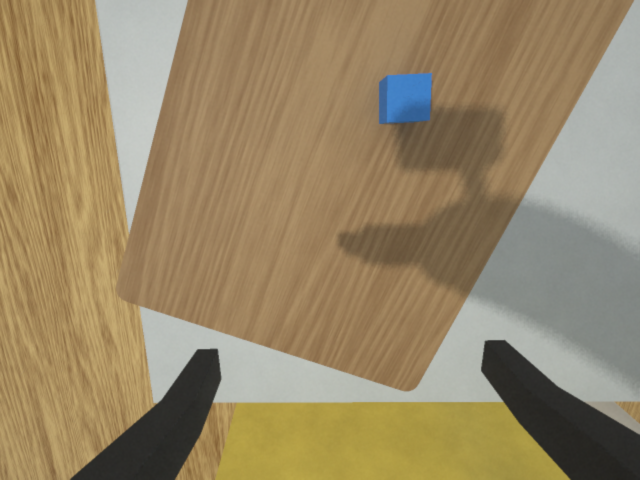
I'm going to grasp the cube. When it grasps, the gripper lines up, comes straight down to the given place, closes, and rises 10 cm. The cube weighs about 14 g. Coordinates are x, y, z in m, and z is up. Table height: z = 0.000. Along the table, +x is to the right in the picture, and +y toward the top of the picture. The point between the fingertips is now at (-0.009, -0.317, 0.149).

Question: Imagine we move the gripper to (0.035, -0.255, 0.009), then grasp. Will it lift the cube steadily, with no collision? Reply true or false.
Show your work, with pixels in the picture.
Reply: Open fingertips: (339, 138) and (457, 135)
Their height above the table: 0.009 m
Way in: clear.
Between the pads: nothing. They close 0.003 m to the side of it.
Answer: false

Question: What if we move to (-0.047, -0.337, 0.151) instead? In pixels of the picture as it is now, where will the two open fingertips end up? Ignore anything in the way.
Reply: (92, 427) and (347, 418)

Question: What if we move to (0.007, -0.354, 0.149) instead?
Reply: (282, 463) and (518, 455)

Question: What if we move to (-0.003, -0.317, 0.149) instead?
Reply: (240, 364) and (502, 355)

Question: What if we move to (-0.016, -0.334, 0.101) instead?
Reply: (235, 327) and (408, 322)

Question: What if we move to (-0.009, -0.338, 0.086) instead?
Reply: (258, 318) and (414, 314)

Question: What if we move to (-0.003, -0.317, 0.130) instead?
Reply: (253, 329) and (474, 322)
